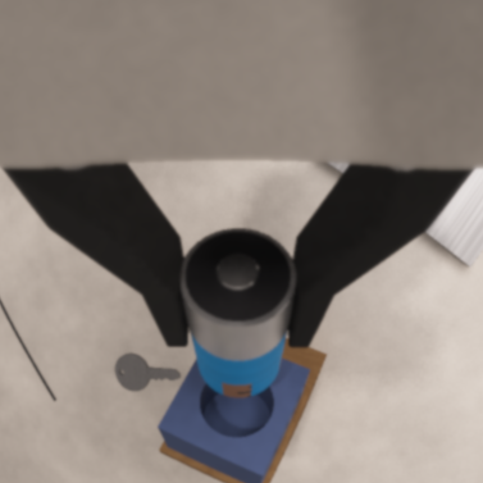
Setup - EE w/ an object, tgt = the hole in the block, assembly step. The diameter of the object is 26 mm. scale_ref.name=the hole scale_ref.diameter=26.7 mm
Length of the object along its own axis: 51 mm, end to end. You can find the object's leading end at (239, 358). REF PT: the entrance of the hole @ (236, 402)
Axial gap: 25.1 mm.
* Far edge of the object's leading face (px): (239, 321)
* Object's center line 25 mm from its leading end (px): (238, 323)
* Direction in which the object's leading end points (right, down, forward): [0.01, 0.48, 0.88]
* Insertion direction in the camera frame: [0.00, 0.54, 0.84]
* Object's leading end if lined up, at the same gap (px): (236, 373)
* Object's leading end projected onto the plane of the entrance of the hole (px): (238, 389)
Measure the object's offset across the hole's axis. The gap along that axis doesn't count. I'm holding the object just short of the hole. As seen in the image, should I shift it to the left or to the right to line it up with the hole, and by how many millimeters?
To the left, 0.7 mm
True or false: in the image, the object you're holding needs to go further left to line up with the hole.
True
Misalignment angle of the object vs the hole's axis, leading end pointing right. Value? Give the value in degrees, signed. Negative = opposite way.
1
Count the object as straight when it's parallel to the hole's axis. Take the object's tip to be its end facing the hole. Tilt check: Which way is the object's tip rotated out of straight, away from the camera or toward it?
The tip is rotated 4° away from the camera.
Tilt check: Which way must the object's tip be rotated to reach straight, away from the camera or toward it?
The tip must be rotated 4° toward the camera.
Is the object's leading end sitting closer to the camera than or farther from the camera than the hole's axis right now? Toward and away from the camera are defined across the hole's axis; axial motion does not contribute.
Farther
